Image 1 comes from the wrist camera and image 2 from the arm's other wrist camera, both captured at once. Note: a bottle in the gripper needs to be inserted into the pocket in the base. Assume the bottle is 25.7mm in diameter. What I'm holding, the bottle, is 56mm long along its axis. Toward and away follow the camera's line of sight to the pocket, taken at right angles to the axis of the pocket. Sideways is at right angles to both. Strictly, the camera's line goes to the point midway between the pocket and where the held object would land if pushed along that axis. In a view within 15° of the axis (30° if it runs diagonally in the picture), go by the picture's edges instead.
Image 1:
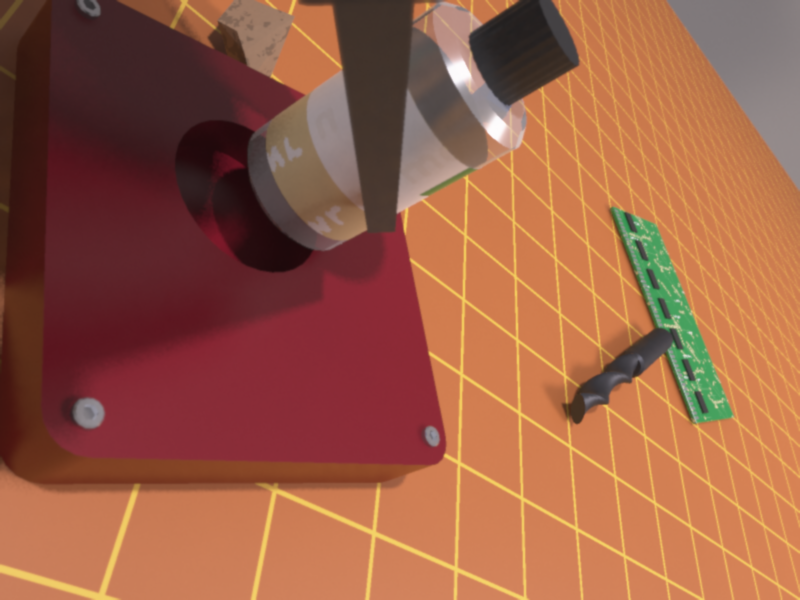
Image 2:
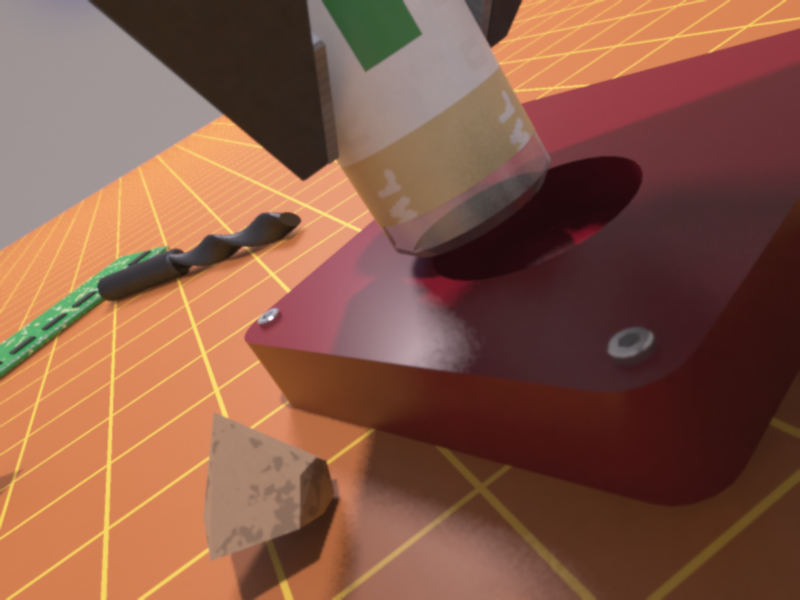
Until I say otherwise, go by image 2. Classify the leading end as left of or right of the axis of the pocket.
left
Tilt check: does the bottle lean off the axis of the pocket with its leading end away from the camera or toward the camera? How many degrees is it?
toward, 5 degrees
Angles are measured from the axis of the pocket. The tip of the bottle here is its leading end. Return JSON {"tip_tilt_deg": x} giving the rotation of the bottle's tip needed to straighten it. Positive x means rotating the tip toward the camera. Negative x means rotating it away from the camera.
{"tip_tilt_deg": -5}
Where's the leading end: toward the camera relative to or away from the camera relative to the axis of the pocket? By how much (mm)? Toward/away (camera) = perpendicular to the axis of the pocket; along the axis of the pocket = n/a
away, 4.4 mm
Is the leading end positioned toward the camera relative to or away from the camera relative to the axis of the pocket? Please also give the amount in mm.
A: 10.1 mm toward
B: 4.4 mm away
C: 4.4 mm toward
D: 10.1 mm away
B
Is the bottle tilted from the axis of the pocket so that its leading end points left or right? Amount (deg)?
right, 4 degrees
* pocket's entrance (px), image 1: (252, 194)
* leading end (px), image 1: (292, 192)
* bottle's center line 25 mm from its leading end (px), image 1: (395, 128)
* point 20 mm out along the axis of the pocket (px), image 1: (323, 137)
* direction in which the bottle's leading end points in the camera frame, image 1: [-0.78, 0.36, 0.50]
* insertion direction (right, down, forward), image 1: [-0.72, 0.39, 0.58]
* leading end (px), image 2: (476, 213)
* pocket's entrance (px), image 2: (531, 214)
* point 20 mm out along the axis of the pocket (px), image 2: (469, 84)
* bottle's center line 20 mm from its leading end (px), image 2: (404, 92)
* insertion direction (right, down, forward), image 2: [0.47, 0.79, 0.38]
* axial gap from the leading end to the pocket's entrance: 2.3 mm
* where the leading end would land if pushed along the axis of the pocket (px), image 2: (483, 226)
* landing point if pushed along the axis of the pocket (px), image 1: (285, 197)
